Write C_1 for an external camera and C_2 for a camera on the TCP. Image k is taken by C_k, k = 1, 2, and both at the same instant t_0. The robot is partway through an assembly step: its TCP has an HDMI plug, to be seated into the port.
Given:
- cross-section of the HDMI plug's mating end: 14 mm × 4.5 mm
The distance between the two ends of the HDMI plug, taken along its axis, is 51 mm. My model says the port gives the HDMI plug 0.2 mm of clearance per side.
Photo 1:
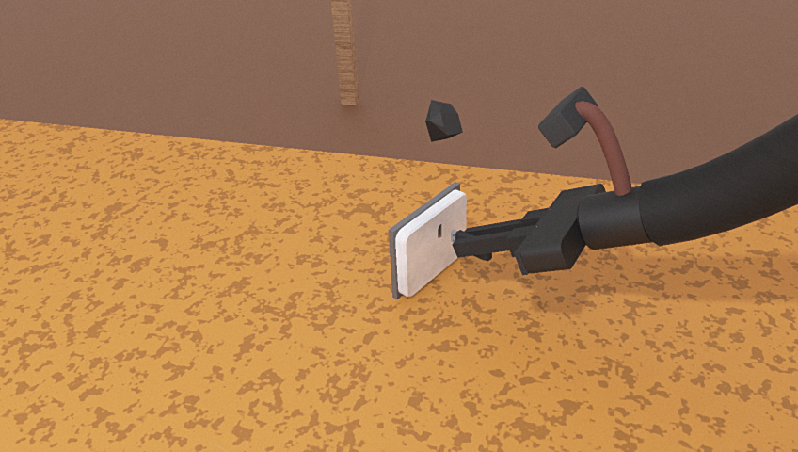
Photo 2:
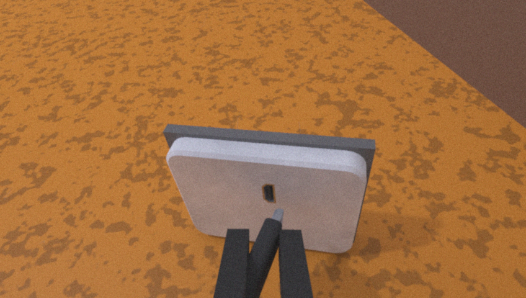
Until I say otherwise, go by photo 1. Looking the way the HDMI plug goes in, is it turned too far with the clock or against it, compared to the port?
With it
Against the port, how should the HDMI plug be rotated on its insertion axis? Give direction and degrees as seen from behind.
Anticlockwise 5°
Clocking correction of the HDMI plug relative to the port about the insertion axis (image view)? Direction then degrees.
CCW 5 deg
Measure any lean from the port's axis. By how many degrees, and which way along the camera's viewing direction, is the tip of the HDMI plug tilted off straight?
11° away from the camera
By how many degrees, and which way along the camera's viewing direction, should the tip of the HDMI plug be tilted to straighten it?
11° toward the camera
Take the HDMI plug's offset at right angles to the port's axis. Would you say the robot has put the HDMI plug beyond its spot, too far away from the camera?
Yes
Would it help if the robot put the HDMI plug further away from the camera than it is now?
No
